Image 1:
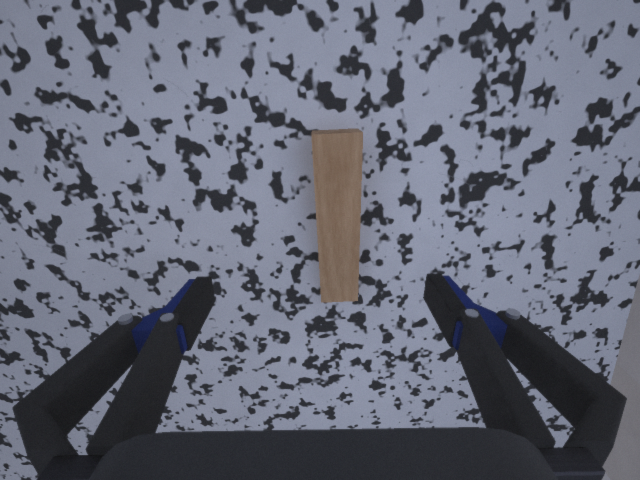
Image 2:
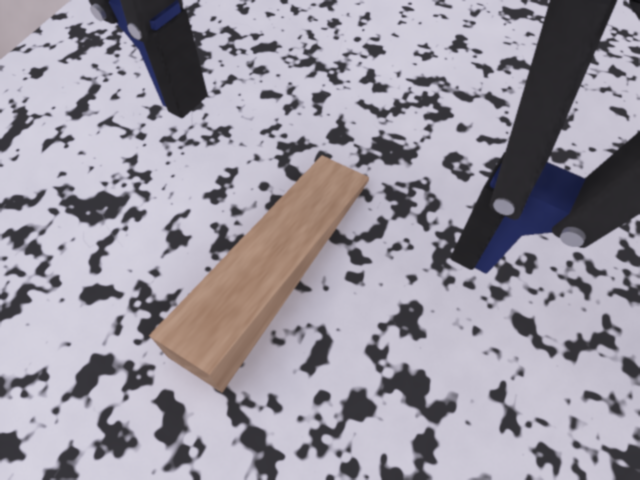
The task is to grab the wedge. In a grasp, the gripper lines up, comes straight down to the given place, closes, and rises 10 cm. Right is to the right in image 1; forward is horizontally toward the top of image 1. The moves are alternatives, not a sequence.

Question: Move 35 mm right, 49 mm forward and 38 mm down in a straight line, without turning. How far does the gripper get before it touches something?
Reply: All the way

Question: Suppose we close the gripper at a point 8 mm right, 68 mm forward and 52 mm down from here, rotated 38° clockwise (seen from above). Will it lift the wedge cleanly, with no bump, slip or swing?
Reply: No.

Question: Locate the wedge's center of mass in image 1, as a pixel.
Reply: (337, 205)
